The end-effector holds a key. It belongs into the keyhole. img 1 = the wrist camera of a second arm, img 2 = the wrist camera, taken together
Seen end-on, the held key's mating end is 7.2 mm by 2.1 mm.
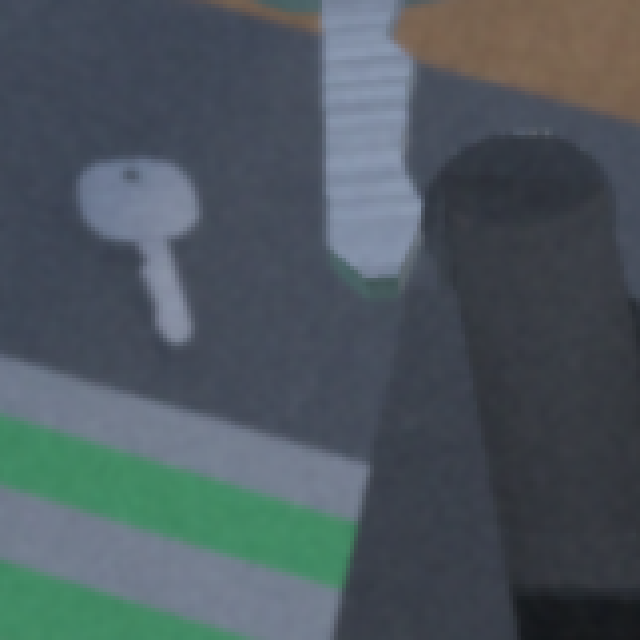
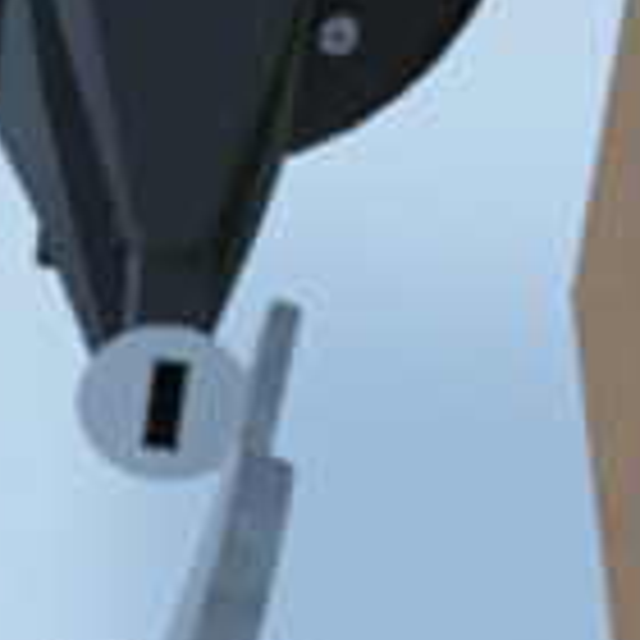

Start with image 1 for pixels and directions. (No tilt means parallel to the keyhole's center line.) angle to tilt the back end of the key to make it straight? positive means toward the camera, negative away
-9°
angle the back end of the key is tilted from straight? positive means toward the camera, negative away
+9°
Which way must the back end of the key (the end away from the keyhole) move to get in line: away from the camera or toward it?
Away from the camera
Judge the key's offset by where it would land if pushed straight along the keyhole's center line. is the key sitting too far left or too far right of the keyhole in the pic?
too far left
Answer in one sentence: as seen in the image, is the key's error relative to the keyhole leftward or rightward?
Its error is leftward.
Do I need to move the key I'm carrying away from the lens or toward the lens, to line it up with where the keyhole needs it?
I need to move it toward the lens.
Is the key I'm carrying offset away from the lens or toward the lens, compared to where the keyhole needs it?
It's offset away from the lens.
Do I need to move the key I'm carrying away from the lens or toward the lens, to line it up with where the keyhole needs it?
I need to move it toward the lens.
